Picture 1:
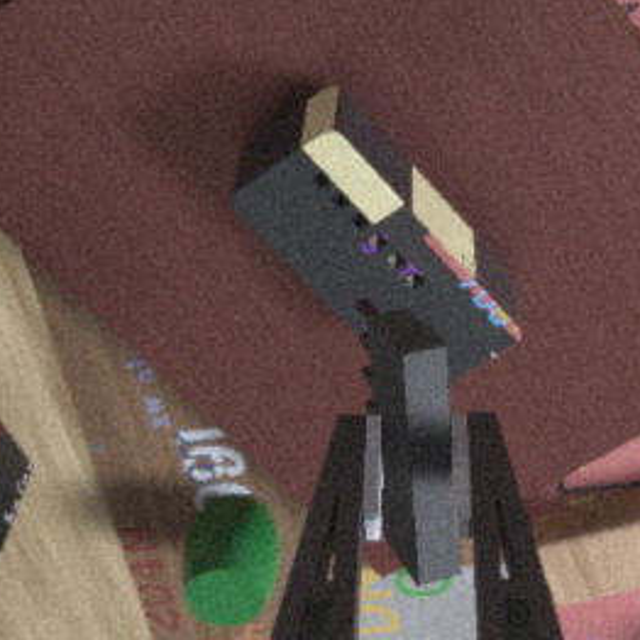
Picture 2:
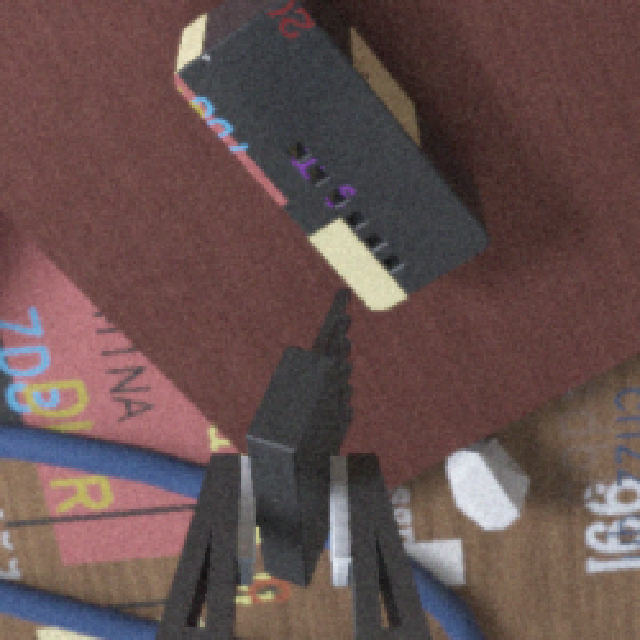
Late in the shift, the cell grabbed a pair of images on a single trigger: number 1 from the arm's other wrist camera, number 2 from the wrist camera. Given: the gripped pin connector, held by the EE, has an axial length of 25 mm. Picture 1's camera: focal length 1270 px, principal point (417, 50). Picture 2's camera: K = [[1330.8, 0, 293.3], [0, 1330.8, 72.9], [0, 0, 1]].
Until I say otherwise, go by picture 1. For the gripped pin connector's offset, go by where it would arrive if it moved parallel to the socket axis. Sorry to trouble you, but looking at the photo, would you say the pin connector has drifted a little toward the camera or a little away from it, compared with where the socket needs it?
away

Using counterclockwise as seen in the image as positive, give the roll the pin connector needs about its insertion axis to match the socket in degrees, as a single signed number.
37

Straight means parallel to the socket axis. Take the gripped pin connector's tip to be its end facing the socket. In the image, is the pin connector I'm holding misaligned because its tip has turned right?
No

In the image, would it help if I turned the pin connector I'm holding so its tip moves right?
Yes

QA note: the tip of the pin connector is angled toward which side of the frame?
Left

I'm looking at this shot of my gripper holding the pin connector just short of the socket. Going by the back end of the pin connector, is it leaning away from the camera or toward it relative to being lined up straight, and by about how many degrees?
Toward the camera, 18°

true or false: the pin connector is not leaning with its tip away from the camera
false

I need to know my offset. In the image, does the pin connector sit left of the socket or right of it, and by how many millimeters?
Right of it, 1 mm
